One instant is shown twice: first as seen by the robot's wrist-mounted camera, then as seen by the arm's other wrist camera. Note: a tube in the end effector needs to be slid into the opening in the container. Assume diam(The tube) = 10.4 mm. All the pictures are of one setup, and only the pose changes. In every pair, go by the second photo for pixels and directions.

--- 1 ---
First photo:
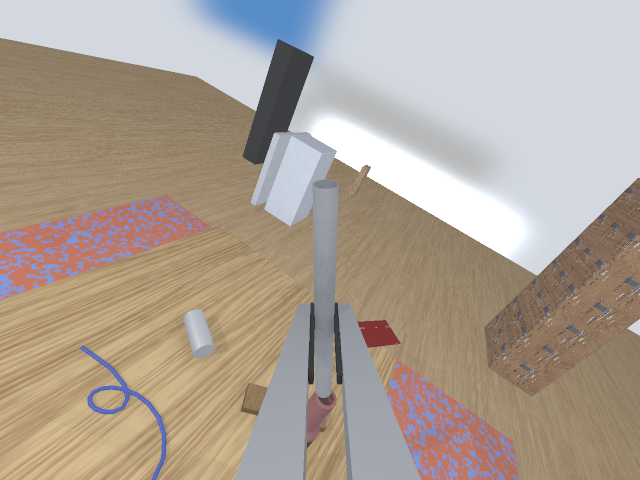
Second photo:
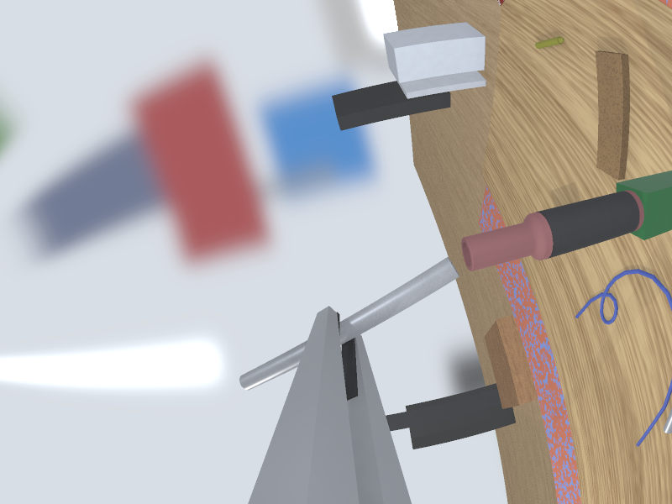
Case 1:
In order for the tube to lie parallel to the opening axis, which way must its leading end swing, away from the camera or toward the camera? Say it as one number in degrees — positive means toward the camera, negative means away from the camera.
-15

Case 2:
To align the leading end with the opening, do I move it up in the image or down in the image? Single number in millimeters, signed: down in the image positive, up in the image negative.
-3.9
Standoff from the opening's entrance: 6.5 mm

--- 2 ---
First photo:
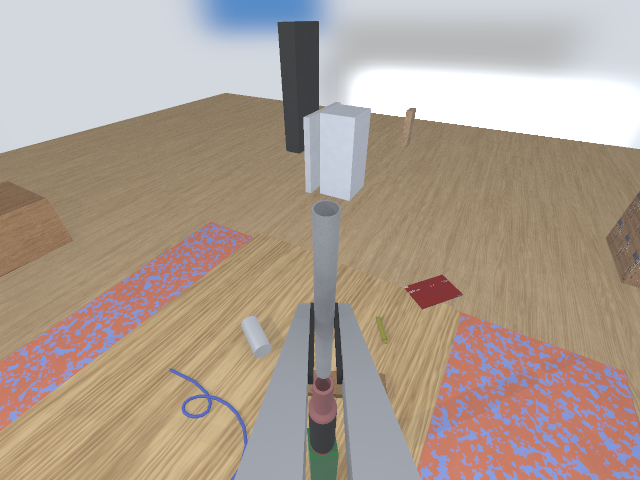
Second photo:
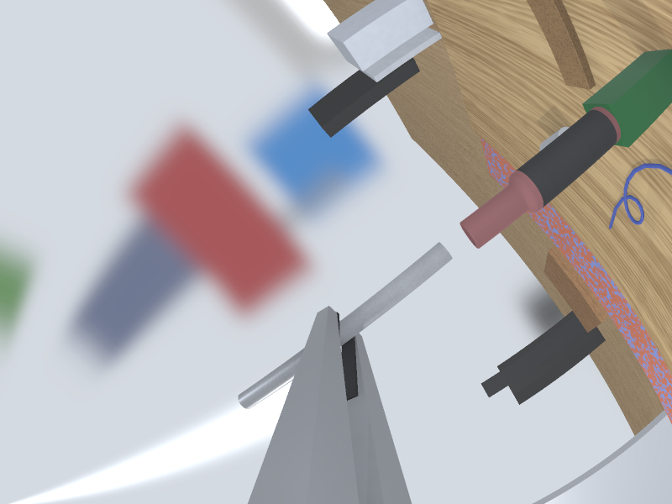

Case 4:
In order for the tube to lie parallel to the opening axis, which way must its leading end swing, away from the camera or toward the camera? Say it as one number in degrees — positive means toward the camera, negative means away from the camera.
5

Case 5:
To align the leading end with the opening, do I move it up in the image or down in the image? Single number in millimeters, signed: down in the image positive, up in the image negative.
1.1
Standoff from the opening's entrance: 13.2 mm
